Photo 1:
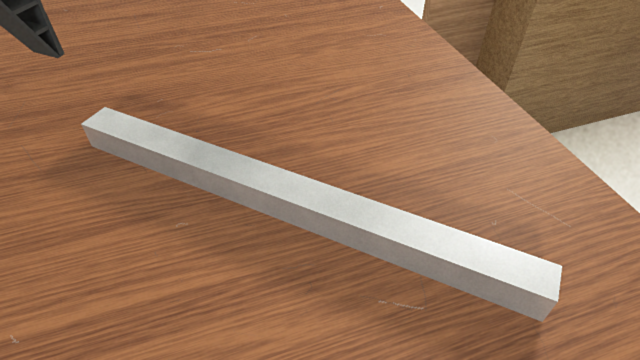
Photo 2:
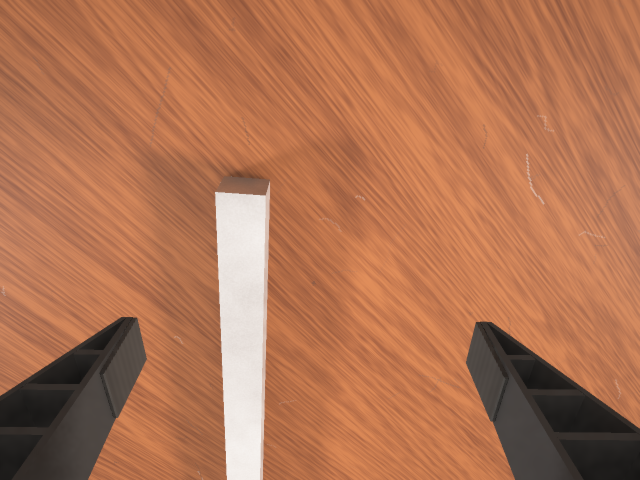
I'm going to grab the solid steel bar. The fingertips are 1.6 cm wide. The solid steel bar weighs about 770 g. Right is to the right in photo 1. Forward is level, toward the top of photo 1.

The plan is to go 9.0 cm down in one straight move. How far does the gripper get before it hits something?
About 7.8 cm
